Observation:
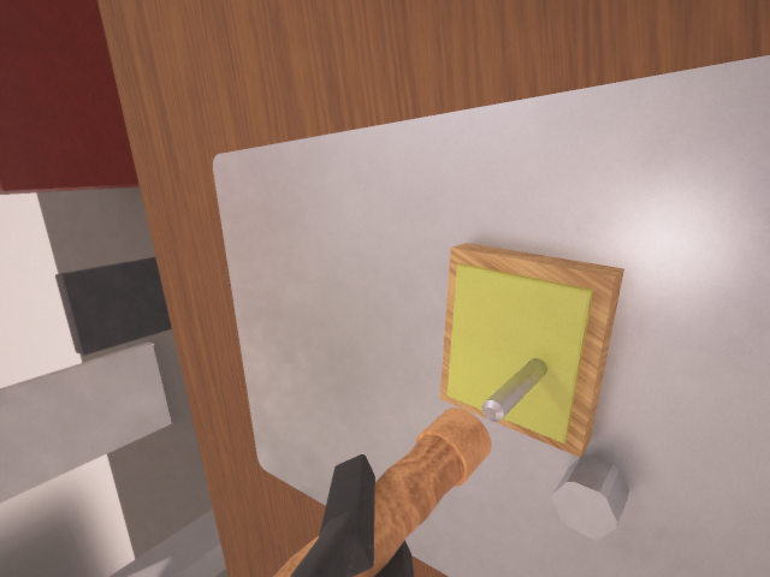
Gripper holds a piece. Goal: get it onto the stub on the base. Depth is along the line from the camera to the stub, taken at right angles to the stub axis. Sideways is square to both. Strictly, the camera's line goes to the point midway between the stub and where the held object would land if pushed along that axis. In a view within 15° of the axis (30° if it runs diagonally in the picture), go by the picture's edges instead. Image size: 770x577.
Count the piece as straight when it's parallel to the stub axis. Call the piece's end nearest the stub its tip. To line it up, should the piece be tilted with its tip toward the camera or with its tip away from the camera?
Tilt it 6.9° with its tip away from the camera.
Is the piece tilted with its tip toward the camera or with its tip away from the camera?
It's tilted 6.9° with its tip toward the camera.
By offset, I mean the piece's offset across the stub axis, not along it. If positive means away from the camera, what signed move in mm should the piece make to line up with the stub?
-1.5 mm
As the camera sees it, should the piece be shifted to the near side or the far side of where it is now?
the near side
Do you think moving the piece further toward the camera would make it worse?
No
